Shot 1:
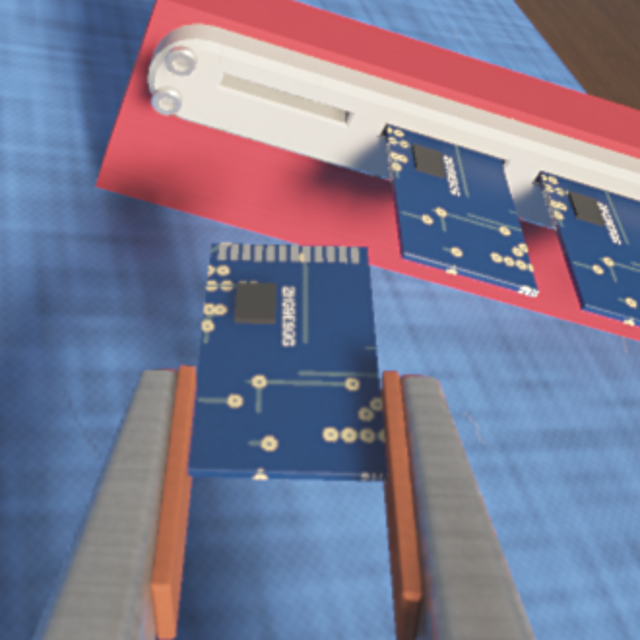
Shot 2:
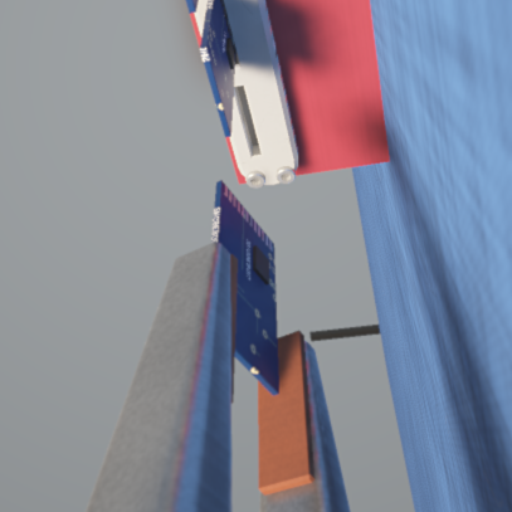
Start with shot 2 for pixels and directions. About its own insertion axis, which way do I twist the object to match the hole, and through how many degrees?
Clockwise, through 20 degrees.
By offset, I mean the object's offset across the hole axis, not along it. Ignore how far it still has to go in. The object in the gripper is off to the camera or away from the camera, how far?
To the camera, 1.3 mm.
